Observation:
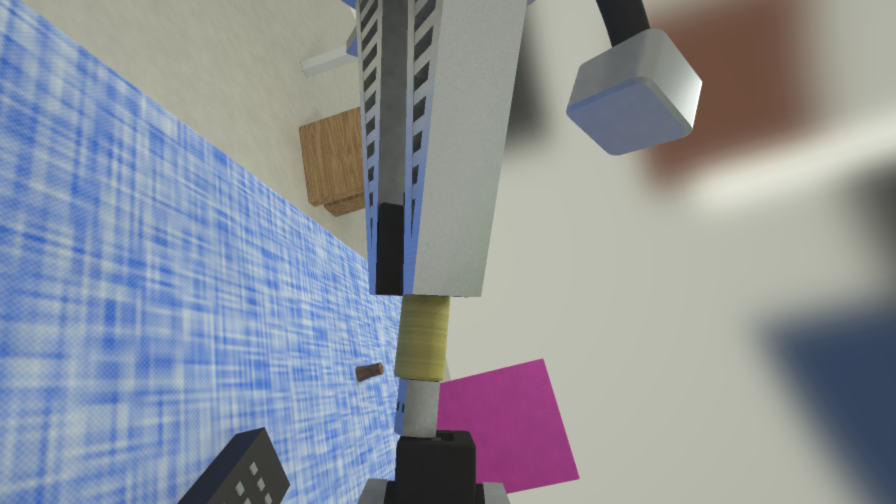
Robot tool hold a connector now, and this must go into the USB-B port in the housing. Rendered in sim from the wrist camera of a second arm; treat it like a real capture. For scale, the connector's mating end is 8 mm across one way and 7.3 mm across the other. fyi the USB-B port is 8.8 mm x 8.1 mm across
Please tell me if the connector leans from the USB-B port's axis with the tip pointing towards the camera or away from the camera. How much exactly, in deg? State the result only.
Towards, 1°

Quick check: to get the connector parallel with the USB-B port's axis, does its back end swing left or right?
Left

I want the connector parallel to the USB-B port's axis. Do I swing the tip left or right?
Right

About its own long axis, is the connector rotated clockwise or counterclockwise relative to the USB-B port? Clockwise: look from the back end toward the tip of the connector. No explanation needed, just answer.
Counterclockwise

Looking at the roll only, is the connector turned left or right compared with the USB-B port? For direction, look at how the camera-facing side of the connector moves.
Right
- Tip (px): [413, 435]
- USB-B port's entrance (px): [436, 436]
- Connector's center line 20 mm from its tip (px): [422, 343]
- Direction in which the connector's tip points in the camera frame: [-0.09, 0.96, -0.26]
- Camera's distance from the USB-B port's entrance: 9.8 cm
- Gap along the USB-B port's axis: 0.4 mm
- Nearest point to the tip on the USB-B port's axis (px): [436, 434]
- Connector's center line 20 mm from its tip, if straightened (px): [416, 342]
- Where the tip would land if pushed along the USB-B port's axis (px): [413, 436]
